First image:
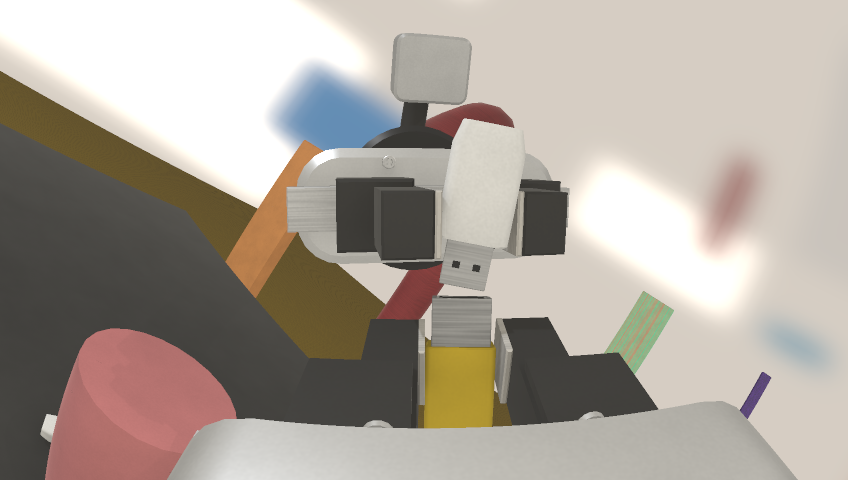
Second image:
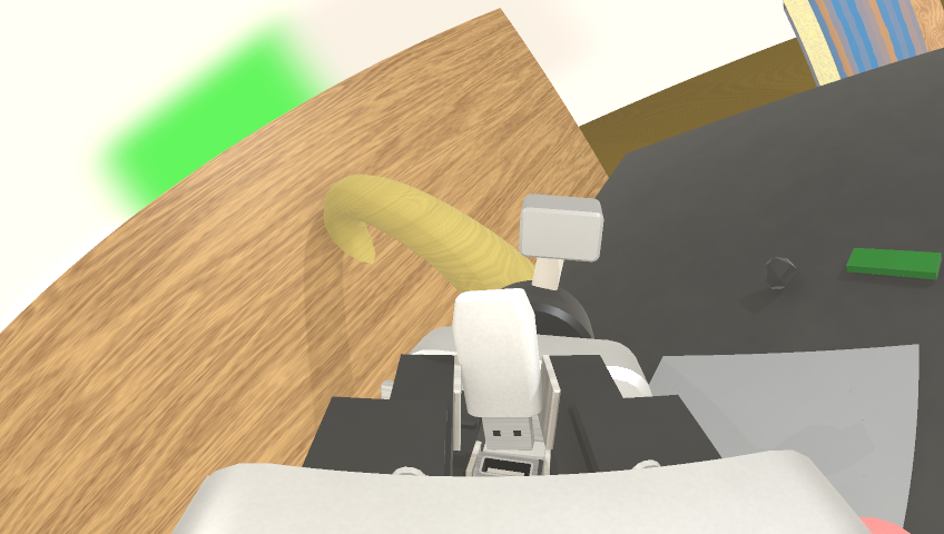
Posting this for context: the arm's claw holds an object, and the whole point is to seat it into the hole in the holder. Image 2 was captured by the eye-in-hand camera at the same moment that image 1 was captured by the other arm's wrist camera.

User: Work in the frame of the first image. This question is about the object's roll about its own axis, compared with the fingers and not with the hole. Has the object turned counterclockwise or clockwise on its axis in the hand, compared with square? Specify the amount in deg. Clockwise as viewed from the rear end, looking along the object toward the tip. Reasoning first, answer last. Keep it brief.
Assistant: Across its tip, its midline runs from (439, 280) to (483, 289)
Square in the fingers, that would run from (439, 282) to (482, 287)
So it's rolled about 15° clockwise
Answer: 15° clockwise
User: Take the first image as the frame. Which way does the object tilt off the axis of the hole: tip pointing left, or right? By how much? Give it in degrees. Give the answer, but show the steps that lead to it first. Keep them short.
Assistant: Tip at (461, 285)
30 mm back along its center line: (484, 171)
If it were straight, that would be at (463, 172)
The difference has a component of 20.8 px right
At about 3.85 px/mm, that's 20.8 / 3.85 = 5.4 mm
Its rear end leans asin(5.4 / 30) = 10° that way, so its tip points left
Answer: 10° left
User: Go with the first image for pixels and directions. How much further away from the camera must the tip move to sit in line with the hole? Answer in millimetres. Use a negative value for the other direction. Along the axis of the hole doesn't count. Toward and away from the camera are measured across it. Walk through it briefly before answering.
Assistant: The first image: tip at (461, 285), hole at (461, 297)
The second image: tip at (511, 445), hole at (506, 467)
Let g be the gap along the axis, d the offset away from the first image's camera, and s the offset to the right in the first image
s ≈ -0.1 mm
In the first image it looks 3.2 mm out along the axis: 1.0 g + 0.09 d = 3.2
In the second image it looks 6.0 mm out along the axis: 0.6 g - 0.79 d + 0.14 s = 6.0
Solving: g = 3.6 mm, d = -4.9 mm
Answer: 4.9
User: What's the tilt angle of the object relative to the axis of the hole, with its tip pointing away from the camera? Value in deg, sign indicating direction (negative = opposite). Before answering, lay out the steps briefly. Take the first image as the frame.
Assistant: If it were straight, the object would be seen about 86° from end-on
It's seen about 75° from end-on
Its rear end leans 86 - 75 = 11° closer to the camera, so its tip points farther from the camera
Answer: 11
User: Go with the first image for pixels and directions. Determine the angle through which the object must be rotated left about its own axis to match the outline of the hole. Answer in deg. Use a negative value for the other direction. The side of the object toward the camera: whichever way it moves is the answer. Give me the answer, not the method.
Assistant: 0
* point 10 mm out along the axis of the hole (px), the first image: (462, 260)
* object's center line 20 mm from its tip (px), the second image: (501, 380)
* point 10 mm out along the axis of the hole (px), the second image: (507, 443)
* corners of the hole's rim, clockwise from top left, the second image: (484, 457), (531, 464), (528, 478), (481, 471)
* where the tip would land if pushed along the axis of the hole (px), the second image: (510, 454)
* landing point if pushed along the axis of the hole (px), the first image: (461, 299)
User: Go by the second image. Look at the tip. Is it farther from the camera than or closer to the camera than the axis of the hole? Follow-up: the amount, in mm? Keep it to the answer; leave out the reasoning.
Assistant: 4.8 mm farther
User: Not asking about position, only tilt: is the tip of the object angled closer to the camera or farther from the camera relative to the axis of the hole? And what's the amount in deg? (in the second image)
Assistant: 13° closer
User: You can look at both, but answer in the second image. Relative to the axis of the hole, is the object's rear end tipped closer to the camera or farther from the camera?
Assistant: farther
